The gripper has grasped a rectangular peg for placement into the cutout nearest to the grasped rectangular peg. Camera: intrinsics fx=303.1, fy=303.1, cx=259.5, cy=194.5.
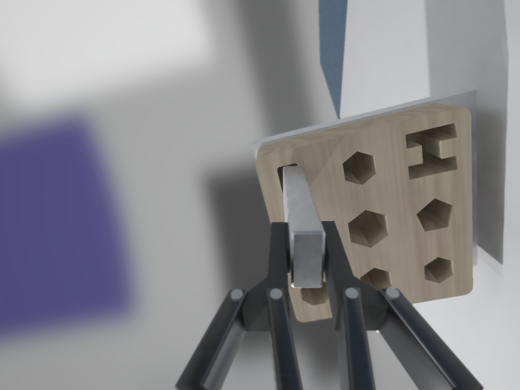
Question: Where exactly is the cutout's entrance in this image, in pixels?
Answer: (291, 184)
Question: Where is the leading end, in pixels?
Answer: (292, 184)
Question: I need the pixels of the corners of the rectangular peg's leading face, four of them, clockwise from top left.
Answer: (284, 167), (300, 166), (300, 200), (284, 200)
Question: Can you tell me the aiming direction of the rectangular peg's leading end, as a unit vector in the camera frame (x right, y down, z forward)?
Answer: [0.04, -0.36, 0.93]
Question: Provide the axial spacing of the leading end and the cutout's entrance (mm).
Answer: 1 mm
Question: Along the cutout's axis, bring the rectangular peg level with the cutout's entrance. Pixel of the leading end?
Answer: (292, 183)
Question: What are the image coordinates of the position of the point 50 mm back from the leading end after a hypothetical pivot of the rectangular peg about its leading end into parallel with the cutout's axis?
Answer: (297, 210)
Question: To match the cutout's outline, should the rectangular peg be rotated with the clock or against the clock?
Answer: against
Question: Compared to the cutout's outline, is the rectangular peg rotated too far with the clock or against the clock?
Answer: with
